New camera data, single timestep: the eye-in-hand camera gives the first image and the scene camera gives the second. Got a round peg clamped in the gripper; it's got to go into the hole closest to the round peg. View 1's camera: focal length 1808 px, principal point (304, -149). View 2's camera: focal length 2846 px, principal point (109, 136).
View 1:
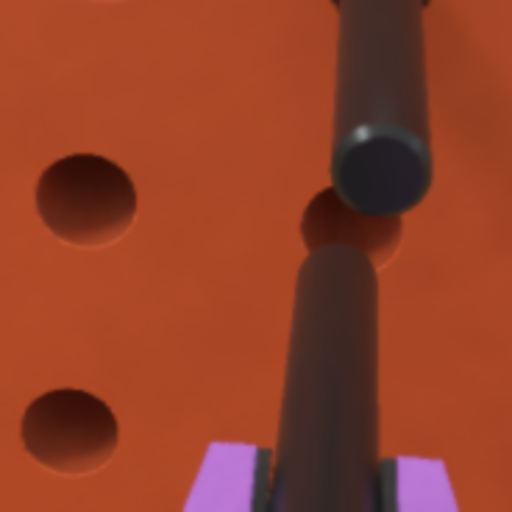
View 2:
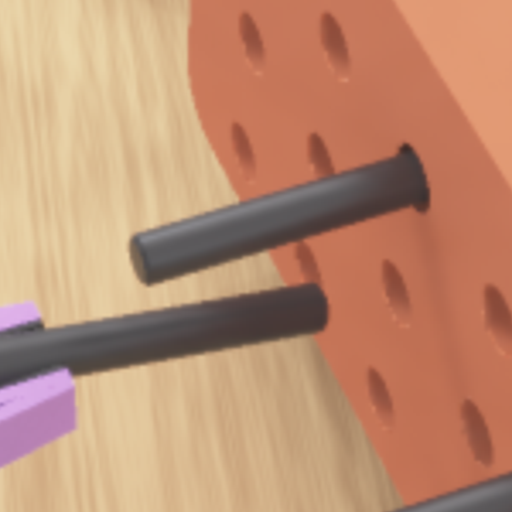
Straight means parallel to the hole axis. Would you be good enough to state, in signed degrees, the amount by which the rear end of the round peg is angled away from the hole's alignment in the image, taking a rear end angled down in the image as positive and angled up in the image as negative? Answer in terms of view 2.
-6.5°
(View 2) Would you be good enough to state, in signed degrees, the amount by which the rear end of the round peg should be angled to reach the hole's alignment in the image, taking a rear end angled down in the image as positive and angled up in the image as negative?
+6.5°
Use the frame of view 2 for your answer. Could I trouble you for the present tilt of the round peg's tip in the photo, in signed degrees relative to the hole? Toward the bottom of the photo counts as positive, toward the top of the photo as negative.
+6.5°
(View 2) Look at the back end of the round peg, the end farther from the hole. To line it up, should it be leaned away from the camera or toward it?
Away
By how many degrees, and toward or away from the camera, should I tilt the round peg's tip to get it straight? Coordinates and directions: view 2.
8.1 degrees, toward the camera.
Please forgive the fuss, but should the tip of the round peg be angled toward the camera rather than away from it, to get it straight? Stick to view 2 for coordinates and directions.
Yes
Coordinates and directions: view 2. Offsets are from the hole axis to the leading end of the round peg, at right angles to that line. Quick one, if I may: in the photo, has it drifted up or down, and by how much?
Up, 1 mm
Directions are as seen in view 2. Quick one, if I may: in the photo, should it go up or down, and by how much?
Down, 1 mm
